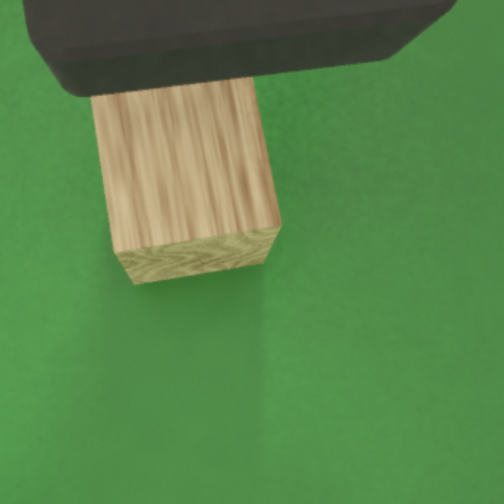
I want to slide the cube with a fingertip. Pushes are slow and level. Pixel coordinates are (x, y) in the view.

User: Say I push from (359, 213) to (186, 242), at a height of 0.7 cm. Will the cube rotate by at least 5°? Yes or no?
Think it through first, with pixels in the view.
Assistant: In the view, it goes mostly left.
The center of mass is at (186, 188). Projected to the push's height, it's at (187, 205).
The push's line passes below the center of mass.
Pushing left, below the center of mass, turns it clockwise.
Answer: Yes
